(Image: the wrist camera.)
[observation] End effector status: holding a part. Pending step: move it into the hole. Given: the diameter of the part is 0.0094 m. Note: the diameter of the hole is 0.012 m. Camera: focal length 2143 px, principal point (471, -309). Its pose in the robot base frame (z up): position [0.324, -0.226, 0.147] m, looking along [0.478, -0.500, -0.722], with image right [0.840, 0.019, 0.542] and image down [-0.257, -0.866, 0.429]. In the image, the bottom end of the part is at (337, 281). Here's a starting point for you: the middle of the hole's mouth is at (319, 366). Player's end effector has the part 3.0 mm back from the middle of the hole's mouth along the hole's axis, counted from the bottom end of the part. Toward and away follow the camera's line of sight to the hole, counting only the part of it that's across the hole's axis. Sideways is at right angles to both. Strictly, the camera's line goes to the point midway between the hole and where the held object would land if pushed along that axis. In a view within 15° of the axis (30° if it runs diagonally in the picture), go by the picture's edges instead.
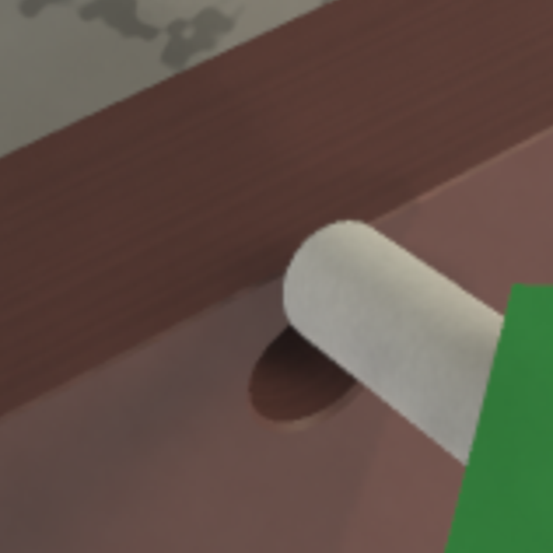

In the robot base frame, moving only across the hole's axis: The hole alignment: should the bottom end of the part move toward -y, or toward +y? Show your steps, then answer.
Move to the right ≈ -5.1 mm, along [0.91, 0.42, 0.00]
Move away from the viewer ≈ 10.7 mm, along [0.42, -0.91, 0.00]
y: -5.1 × 0.42 + 10.7 × -0.91 = -11.9 mm
Final answer: -y

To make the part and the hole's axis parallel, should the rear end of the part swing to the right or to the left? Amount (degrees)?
9 deg left

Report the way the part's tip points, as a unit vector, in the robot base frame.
[-0.02, -0.31, -0.95]

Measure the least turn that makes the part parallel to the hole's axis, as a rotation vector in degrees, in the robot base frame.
[18, -1, 0]

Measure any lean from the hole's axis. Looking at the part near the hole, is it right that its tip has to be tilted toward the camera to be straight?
Yes

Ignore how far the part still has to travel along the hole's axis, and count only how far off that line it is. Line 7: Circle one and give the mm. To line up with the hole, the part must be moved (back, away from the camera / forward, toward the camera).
Back, away from the camera, 10.7 mm

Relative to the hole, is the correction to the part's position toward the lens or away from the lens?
Away from the lens
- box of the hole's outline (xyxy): [252, 304, 383, 426]
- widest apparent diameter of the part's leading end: 127 px
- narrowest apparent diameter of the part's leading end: 98 px
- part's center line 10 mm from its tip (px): (404, 330)
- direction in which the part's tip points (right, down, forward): [-0.54, -0.13, 0.83]
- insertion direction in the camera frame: [-0.54, -0.43, 0.72]
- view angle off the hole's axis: 53 deg
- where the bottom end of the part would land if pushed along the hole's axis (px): (318, 256)
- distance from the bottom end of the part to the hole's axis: 11.9 mm
